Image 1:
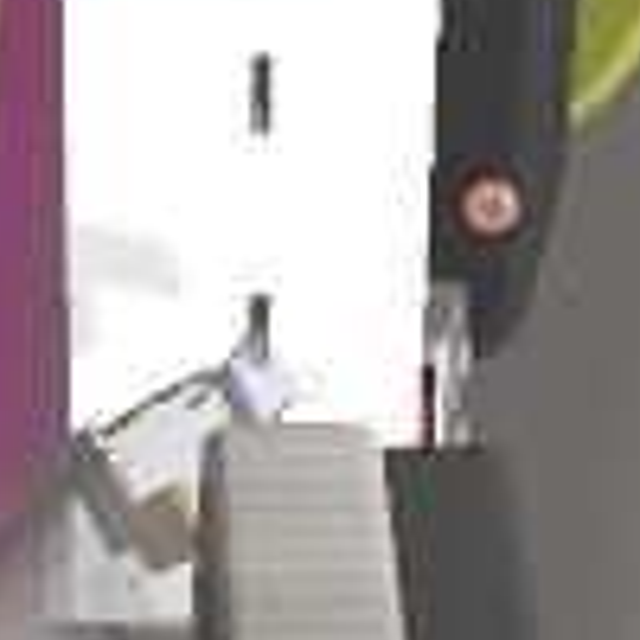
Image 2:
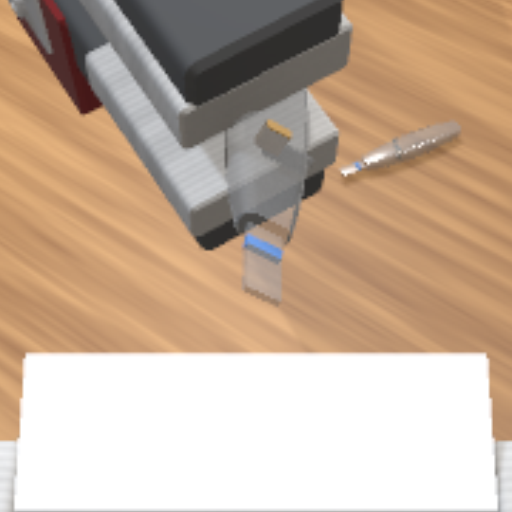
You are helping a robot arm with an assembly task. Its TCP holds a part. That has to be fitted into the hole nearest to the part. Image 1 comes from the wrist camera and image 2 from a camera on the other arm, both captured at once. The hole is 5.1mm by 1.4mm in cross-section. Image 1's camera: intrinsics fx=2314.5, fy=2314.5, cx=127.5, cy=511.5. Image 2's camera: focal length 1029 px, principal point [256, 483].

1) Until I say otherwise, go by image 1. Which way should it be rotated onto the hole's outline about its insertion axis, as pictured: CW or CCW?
CW
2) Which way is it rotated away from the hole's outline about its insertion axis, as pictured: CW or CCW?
CCW
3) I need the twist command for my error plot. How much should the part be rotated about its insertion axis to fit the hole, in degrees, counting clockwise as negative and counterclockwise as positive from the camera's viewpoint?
-30°
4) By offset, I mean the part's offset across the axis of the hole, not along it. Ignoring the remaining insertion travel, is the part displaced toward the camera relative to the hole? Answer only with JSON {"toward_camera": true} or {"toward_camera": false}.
{"toward_camera": true}
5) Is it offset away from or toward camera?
Toward
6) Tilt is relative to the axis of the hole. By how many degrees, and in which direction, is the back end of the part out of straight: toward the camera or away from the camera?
7°, toward the camera
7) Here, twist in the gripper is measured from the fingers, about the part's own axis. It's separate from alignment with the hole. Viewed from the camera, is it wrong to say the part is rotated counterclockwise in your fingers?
No
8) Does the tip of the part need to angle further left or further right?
Further left
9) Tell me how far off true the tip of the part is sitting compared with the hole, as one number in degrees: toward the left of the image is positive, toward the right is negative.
-19°
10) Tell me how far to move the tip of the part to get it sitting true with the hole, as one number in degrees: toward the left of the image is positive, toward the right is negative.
19°
